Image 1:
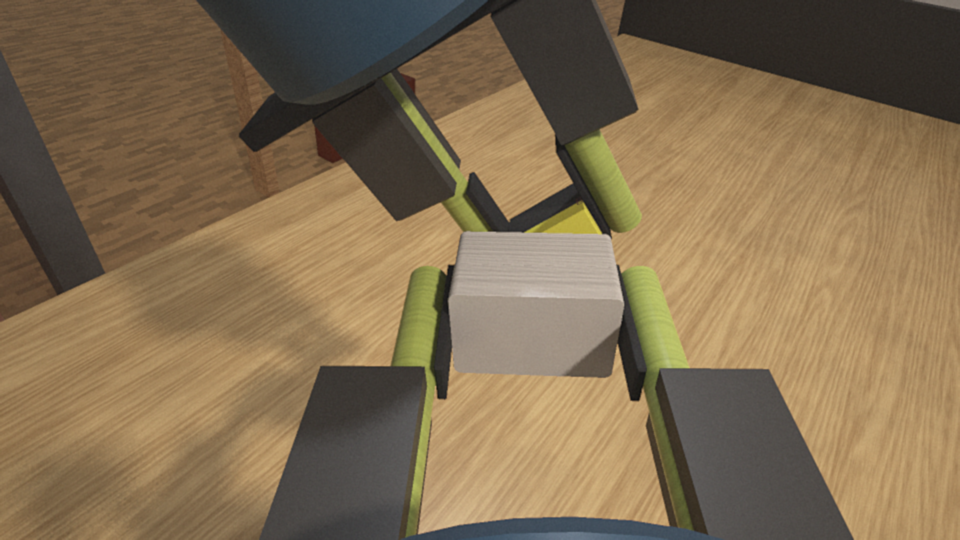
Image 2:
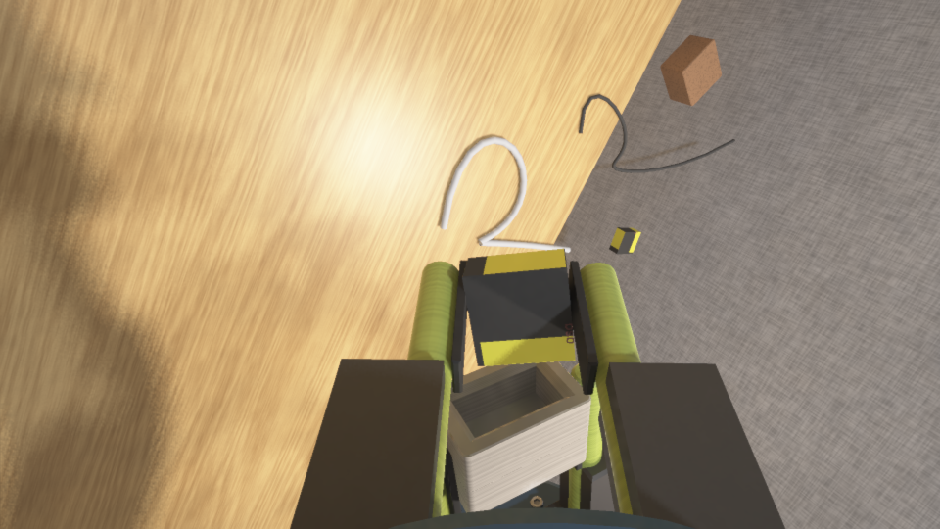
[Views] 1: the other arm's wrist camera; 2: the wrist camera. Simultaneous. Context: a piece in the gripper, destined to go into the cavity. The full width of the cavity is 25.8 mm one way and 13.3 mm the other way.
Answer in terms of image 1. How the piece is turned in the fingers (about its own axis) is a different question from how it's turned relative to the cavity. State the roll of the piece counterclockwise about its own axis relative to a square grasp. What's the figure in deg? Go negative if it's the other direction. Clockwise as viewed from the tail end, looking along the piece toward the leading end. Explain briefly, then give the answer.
Across its leading end, its midline runs from [518, 267] to [594, 226]
Square in the fingers, that would run from [516, 264] to [596, 228]
So it's rolled about 4° clockwise
So: -4
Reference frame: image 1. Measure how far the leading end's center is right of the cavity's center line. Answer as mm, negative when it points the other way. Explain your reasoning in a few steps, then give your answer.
Leading end at [555, 247], cavity at [533, 271]
Gap along the axis ≈ 11.6 mm
Pushed straight in, it lands at [557, 273]
Its miss has a component of 23.7 px right
Scale that way ≈ 3.96 px/mm
Offset = 23.7 / 3.96 = 6.0 mm
So: 6.0
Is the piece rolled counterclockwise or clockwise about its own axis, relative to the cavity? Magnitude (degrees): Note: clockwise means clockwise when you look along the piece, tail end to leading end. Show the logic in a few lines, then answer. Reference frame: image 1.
Across its leading end, its midline runs from [518, 267] to [594, 226]
Matched to the cavity, that would run from [512, 246] to [599, 247]
So it's rolled about 32° clockwise
So: 32 degrees clockwise
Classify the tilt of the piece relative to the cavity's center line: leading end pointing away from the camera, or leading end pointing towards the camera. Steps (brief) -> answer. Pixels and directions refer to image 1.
Leading end at [555, 247]
20 mm back along its center line: [552, 219]
If it were straight, that would be at [553, 208]
The difference has a component of 10.8 px away from the camera
At about 2.83 px/mm, that's 10.8 / 2.83 = 3.8 mm
Its tail end leans asin(3.8 / 20) = 11° that way, so its leading end points towards the camera
So: towards
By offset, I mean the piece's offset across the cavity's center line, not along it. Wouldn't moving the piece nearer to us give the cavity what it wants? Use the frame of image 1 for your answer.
Yes
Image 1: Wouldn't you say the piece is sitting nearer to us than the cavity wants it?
No
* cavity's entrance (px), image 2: [507, 394]
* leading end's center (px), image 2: [526, 351]
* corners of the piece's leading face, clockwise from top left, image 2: [481, 342], [572, 335], [575, 360], [477, 367]
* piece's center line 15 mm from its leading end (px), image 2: [519, 298]
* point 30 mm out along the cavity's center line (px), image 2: [504, 300]
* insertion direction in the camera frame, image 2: [0.05, 0.84, 0.54]
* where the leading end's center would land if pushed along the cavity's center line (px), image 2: [526, 384]
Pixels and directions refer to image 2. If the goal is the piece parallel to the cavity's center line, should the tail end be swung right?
yes
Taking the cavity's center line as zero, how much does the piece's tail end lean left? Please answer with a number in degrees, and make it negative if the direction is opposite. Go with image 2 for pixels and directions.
6
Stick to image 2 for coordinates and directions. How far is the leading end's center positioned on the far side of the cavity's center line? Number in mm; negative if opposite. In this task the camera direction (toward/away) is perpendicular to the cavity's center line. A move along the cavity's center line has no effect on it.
3.5
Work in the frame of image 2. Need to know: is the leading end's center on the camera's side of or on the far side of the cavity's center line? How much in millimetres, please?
3.5 mm to the far side
